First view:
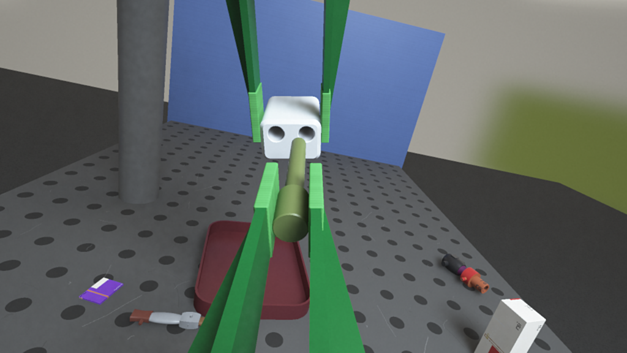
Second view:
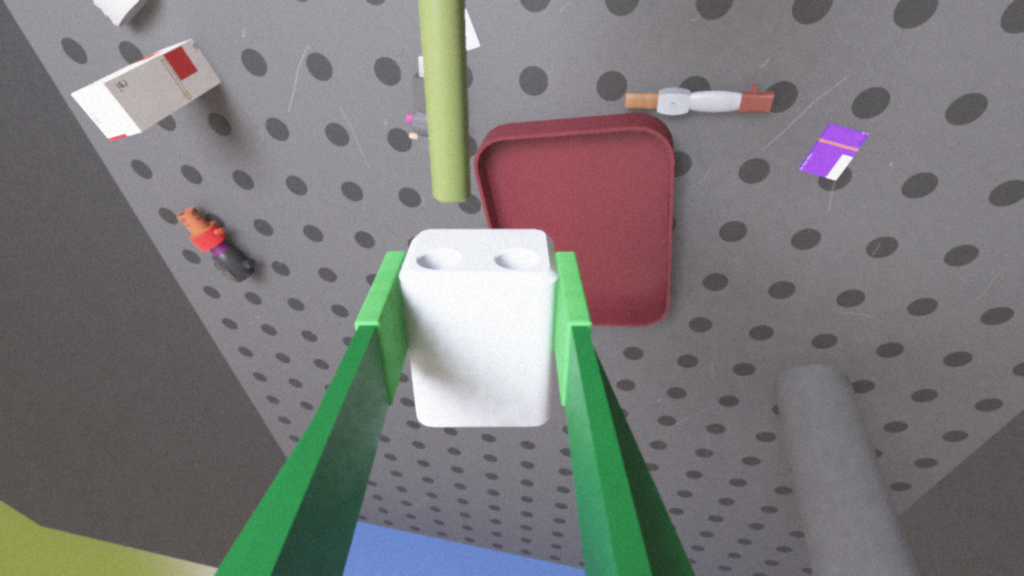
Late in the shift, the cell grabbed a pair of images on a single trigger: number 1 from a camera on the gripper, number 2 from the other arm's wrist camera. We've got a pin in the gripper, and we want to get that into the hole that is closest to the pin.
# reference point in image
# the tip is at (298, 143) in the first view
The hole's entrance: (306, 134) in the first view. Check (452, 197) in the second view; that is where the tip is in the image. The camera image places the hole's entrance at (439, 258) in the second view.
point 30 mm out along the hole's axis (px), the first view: (306, 155)
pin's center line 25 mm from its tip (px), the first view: (297, 161)
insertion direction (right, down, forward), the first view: [-0.01, -0.53, 0.85]
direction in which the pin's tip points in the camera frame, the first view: [0.00, -0.49, 0.87]
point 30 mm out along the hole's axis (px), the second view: (429, 144)
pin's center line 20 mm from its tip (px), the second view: (447, 113)
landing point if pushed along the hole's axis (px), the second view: (456, 261)
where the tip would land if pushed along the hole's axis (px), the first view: (299, 132)

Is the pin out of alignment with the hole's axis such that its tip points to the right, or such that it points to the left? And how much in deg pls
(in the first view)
0.8 degrees right

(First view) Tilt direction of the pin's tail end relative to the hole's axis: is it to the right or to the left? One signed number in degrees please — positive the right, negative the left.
-0.8

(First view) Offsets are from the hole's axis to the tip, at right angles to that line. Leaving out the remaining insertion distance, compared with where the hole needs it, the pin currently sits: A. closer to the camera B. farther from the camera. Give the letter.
A

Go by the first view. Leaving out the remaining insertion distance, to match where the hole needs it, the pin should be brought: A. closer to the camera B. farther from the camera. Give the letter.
B

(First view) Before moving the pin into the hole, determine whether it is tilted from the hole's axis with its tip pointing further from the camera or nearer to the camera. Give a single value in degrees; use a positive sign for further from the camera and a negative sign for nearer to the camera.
2.2

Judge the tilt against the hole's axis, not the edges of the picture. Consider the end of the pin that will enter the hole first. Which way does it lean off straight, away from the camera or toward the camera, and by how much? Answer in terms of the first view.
Away from the camera, 2.2°

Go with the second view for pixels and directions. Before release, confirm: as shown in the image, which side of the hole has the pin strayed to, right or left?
Right
